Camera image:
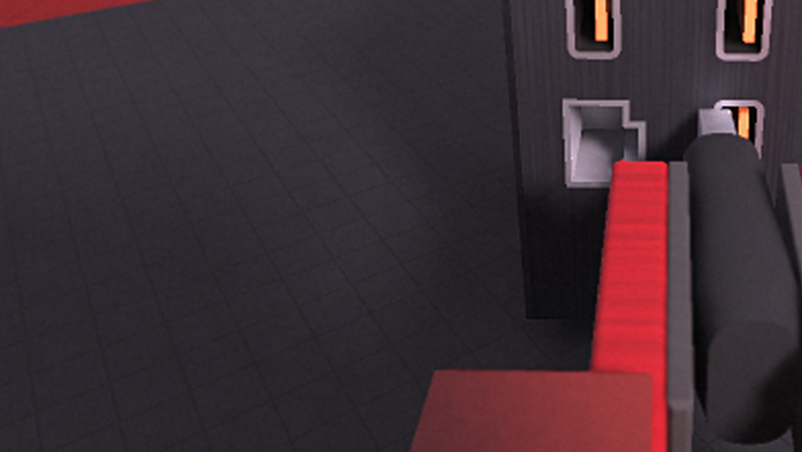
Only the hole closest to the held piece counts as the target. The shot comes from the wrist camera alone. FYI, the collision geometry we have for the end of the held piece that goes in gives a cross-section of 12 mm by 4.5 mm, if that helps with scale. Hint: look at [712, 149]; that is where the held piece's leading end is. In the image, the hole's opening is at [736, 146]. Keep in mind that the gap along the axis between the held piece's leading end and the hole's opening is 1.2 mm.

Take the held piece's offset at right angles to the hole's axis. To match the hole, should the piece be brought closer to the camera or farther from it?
Farther
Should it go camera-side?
No.
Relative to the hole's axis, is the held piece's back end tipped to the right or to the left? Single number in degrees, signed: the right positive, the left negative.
1.8
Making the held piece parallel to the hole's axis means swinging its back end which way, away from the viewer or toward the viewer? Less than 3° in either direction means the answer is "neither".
away
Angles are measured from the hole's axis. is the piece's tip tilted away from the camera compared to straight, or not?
yes
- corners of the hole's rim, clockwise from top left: [720, 106], [757, 106], [752, 184], [716, 184]
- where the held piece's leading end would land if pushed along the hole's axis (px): [712, 145]
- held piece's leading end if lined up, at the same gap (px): [737, 150]
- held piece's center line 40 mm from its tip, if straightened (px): [734, 368]
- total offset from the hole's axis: 3.3 mm
